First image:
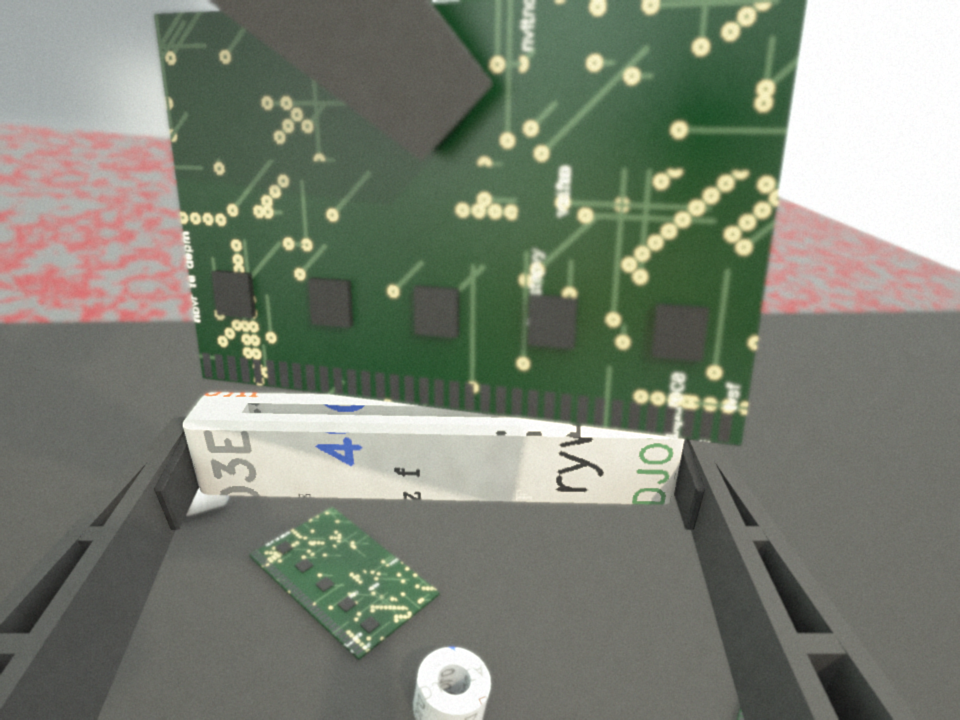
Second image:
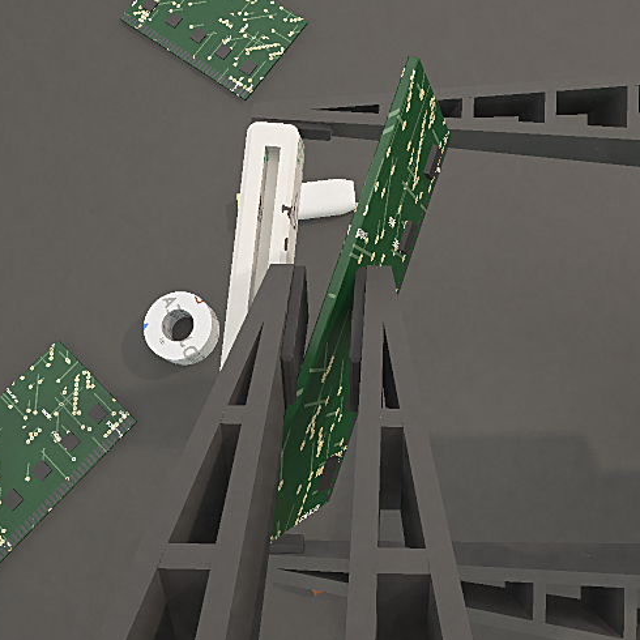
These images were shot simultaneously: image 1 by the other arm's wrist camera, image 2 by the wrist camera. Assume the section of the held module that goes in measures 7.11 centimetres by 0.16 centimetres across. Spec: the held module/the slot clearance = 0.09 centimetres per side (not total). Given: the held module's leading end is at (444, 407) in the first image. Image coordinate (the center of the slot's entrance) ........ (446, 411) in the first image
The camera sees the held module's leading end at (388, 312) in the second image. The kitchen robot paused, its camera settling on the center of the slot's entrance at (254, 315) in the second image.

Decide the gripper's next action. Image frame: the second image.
Swing the held module's rear end 10° right, pivoting on its leading end. Twist it 14° counterclockwise, as seen from its rear end. Shift the held module 2.80 cm left. Then guide it straight in.
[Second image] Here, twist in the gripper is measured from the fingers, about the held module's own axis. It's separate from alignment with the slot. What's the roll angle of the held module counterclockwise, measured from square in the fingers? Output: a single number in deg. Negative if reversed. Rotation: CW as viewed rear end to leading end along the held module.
-18
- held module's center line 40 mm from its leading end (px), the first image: (441, 66)
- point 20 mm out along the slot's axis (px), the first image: (443, 310)
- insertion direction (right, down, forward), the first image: [0.00, 0.88, 0.48]
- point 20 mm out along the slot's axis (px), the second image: (238, 312)
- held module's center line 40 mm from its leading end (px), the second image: (340, 300)
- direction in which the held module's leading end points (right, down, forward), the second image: [0.18, 0.19, 0.97]
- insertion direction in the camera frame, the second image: [0.01, 0.18, 0.98]
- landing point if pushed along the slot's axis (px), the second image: (388, 315)
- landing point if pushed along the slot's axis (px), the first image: (447, 521)
